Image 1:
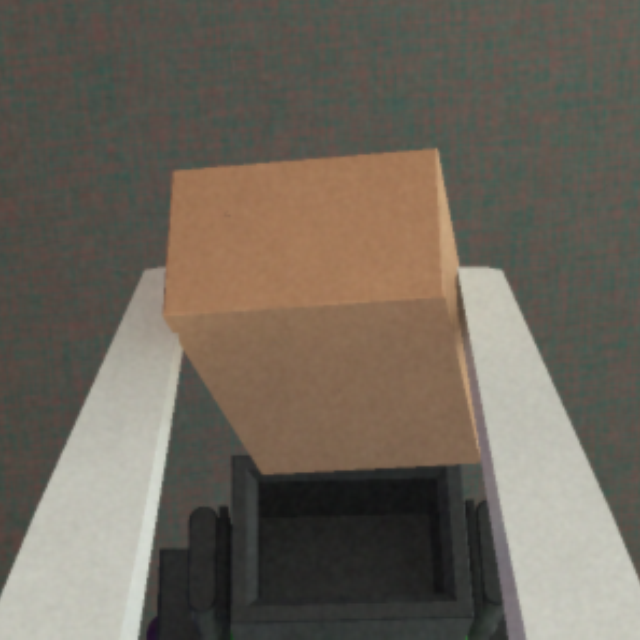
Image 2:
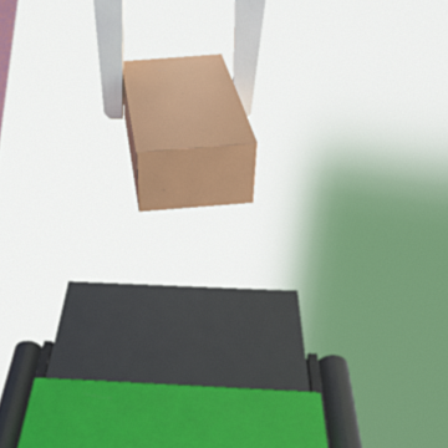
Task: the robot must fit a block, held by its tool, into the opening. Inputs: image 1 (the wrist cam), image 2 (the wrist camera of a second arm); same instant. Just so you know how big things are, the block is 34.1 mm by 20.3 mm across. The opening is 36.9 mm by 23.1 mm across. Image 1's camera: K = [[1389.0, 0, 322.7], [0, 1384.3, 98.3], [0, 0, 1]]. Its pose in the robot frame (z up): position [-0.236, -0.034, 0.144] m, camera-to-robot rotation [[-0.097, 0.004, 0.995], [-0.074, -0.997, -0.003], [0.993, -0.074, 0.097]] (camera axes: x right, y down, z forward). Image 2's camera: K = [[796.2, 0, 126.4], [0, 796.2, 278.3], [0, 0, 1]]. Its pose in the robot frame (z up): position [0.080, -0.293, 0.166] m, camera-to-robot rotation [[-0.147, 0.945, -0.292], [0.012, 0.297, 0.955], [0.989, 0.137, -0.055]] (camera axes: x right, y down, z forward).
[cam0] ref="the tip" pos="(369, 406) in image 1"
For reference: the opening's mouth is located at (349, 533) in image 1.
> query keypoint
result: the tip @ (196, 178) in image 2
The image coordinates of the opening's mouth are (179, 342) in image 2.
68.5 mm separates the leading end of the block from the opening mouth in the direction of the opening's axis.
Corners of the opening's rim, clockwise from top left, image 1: (256, 478), (437, 474), (445, 590), (256, 595)
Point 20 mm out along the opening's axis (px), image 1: (350, 503)
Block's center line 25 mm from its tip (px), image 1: (346, 345)
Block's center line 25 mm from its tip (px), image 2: (185, 135)
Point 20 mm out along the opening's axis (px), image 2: (183, 284)
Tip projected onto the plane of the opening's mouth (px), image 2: (189, 345)
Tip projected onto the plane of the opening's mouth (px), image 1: (360, 529)

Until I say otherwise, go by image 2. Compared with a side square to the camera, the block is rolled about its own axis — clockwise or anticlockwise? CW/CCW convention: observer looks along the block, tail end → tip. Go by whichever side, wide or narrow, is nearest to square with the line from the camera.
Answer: Anticlockwise

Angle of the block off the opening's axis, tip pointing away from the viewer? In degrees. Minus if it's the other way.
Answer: 0

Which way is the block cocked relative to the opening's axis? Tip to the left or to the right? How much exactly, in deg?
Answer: 9° right

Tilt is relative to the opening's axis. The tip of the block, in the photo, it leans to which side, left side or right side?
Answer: right
